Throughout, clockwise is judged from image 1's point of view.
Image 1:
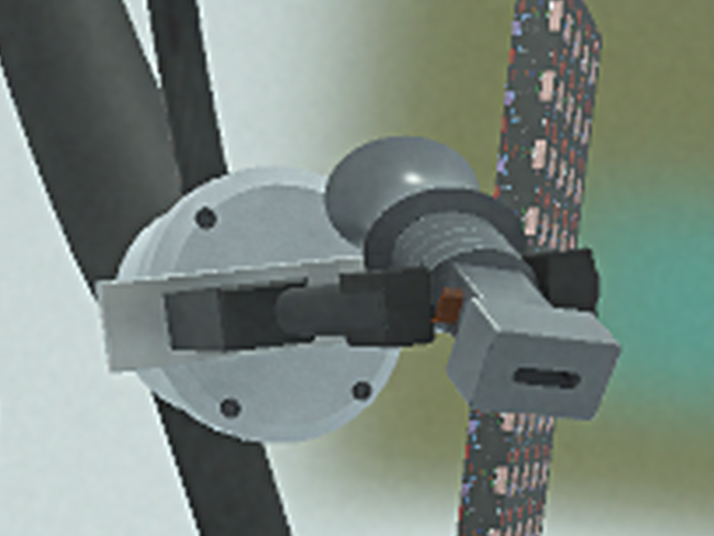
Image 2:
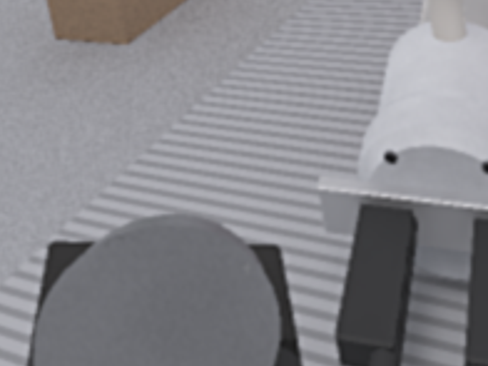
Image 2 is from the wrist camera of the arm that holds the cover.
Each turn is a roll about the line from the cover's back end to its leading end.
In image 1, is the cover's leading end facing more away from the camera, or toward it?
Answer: Toward
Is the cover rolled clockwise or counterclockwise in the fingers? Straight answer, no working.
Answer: Clockwise
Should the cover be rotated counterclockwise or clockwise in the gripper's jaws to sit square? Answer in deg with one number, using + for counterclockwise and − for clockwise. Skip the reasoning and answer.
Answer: 13
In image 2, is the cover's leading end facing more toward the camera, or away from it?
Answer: Away
